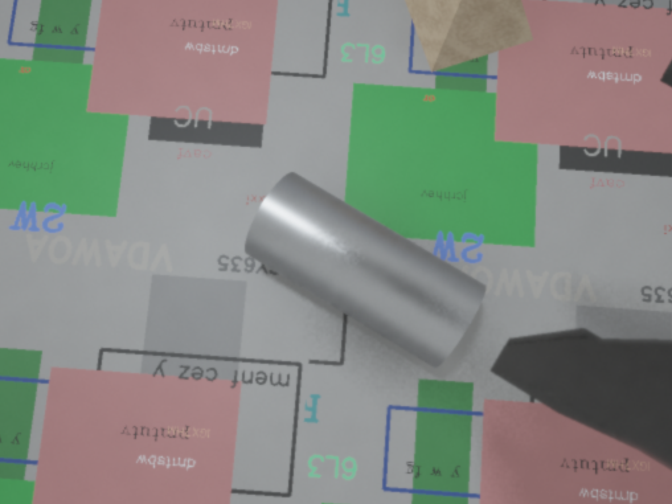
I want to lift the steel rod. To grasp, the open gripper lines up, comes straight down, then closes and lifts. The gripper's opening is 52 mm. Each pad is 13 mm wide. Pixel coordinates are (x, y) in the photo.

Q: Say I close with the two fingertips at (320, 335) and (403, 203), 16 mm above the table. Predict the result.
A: It's held firmly, and lifts cleanly.
